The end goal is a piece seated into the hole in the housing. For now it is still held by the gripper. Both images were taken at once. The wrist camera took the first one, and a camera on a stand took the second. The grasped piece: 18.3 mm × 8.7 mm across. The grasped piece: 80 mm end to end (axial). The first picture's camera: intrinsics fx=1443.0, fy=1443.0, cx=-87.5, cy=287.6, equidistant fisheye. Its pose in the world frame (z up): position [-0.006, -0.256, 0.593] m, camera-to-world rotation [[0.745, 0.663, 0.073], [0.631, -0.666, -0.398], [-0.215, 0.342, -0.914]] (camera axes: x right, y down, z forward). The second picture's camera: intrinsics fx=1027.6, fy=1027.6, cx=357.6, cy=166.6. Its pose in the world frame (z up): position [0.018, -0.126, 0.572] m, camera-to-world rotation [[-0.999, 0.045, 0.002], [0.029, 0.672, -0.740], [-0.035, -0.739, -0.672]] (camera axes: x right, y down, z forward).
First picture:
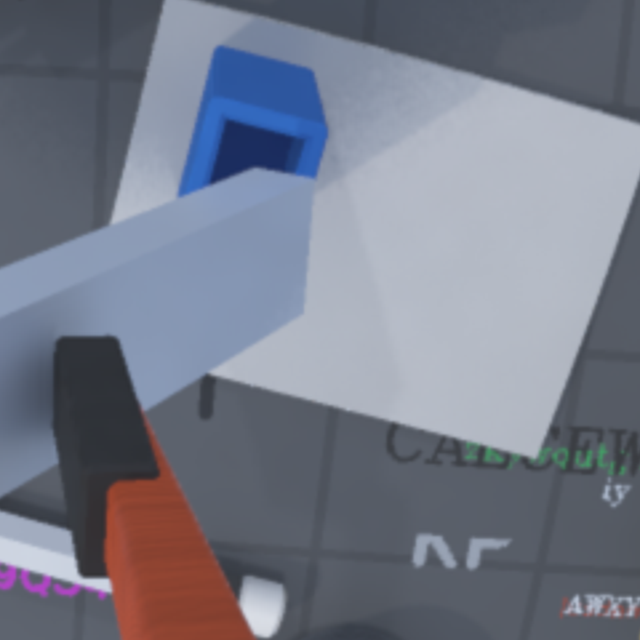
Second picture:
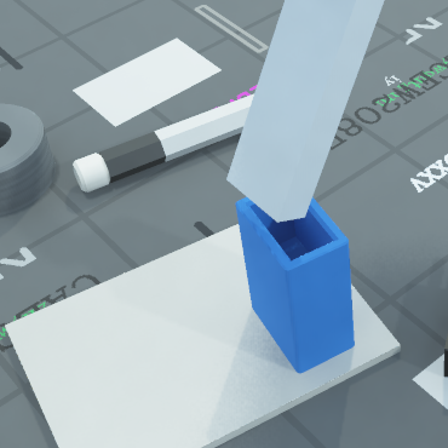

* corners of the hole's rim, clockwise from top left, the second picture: (249, 203), (290, 185), (333, 238), (290, 258)
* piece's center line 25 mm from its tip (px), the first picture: (187, 287)
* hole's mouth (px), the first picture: (246, 202)
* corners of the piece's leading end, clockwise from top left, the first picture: (255, 167), (314, 178), (303, 313), (246, 300)
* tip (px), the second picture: (265, 198)
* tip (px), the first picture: (279, 240)
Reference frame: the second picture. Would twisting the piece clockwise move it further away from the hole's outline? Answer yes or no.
No
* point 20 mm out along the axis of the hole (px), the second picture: (283, 156)
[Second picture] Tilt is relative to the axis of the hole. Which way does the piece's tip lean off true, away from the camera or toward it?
Toward
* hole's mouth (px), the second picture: (290, 220)
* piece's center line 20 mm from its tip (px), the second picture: (292, 121)
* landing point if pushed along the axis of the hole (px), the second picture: (268, 225)
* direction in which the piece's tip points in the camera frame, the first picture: [0.64, -0.24, 0.73]
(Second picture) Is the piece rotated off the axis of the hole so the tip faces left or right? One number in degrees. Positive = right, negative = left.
-23.4
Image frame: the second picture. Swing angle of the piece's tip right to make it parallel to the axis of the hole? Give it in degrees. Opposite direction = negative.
23.4
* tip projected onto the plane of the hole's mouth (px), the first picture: (278, 221)
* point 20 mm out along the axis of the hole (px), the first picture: (246, 248)
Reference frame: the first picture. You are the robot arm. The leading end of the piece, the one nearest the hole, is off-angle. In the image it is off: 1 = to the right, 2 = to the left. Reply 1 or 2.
1
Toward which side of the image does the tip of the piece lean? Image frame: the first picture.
Right
